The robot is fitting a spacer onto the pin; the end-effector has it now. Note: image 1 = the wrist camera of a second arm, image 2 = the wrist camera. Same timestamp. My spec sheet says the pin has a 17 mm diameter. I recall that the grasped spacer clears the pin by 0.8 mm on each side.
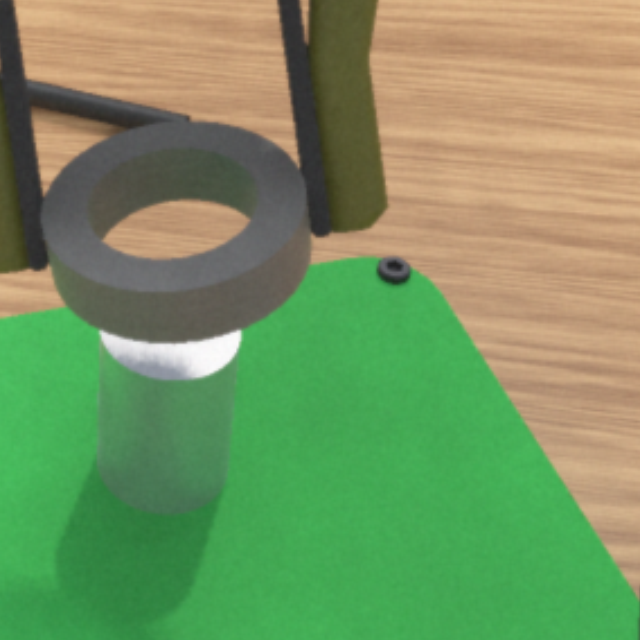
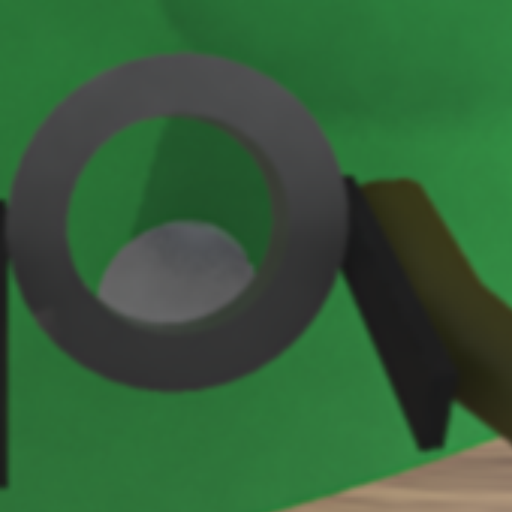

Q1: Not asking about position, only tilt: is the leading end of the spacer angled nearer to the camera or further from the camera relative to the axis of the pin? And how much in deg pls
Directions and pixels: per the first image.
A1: 1° nearer
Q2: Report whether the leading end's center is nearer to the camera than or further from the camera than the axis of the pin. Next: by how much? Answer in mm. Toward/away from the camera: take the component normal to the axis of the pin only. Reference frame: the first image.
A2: 9.5 mm nearer
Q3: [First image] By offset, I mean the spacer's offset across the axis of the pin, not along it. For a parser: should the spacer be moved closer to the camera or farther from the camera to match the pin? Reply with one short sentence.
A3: It should be moved farther from the camera.
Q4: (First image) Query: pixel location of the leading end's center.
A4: [179, 254]
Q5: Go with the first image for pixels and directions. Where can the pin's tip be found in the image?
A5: [169, 329]
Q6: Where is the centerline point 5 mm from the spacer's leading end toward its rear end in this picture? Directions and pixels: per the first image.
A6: [174, 219]
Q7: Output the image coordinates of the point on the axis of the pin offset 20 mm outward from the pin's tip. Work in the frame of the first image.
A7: [176, 204]
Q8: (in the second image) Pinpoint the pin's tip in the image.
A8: [178, 305]
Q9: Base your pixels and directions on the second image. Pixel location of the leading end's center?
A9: [169, 220]
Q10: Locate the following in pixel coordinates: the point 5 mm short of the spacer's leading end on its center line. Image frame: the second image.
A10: [176, 222]
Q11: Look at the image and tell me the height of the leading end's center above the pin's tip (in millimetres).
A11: 21.0
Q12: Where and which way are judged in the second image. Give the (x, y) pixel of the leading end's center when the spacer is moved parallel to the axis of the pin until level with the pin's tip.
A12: [178, 216]
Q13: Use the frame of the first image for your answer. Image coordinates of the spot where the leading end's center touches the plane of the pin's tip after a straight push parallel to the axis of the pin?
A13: [172, 386]
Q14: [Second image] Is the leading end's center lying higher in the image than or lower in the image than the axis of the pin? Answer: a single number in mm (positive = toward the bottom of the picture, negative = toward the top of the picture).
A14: -9.5
